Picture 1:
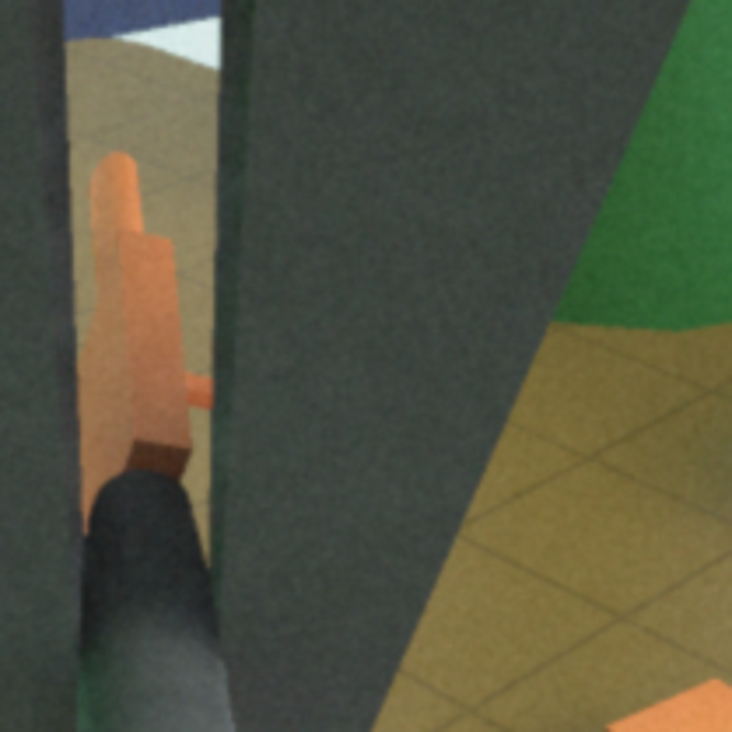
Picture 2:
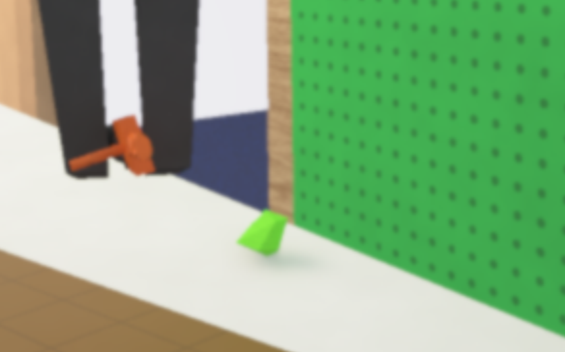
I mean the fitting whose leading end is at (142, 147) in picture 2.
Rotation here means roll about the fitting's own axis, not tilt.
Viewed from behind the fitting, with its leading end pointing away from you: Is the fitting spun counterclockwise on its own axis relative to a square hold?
No
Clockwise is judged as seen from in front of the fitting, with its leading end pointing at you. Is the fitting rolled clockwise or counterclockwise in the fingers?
Counterclockwise
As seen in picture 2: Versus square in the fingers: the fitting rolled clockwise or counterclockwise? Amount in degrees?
Counterclockwise, 16.1 degrees
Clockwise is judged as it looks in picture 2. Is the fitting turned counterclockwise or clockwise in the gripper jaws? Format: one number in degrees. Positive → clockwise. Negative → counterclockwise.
-16.1
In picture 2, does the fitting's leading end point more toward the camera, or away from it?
Toward
